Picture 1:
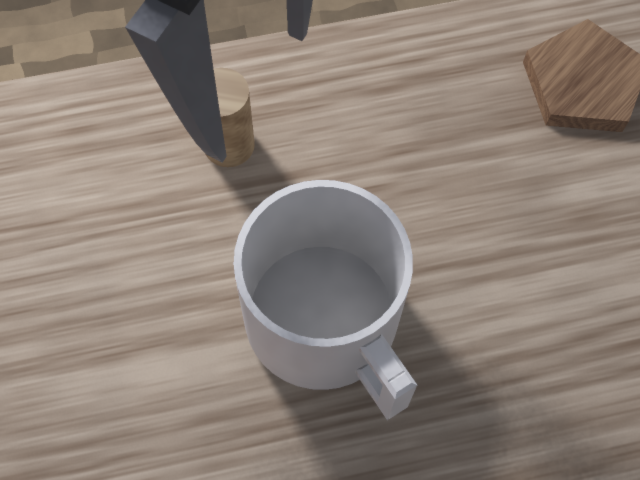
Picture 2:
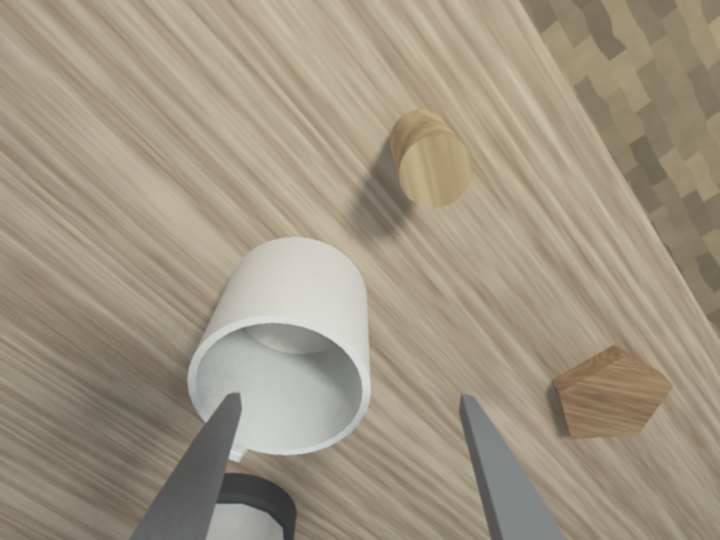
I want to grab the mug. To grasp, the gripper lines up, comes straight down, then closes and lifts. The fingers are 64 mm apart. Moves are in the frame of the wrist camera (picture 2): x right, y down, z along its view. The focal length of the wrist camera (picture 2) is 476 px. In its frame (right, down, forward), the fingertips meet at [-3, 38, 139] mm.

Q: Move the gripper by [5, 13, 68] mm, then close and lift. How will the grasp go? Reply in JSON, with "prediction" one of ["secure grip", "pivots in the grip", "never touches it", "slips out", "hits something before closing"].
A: {"prediction": "never touches it"}
